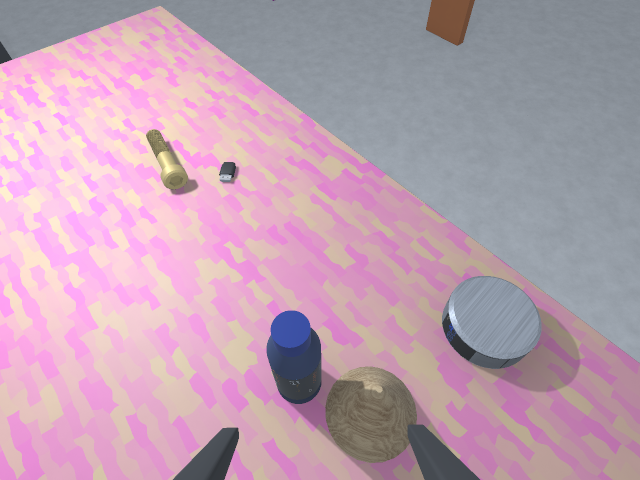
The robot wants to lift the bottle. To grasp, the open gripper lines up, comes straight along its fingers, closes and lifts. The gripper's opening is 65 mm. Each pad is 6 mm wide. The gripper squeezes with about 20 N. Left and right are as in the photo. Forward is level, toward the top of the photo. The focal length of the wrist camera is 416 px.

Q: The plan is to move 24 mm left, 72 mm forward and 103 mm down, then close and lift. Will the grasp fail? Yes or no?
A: Yes
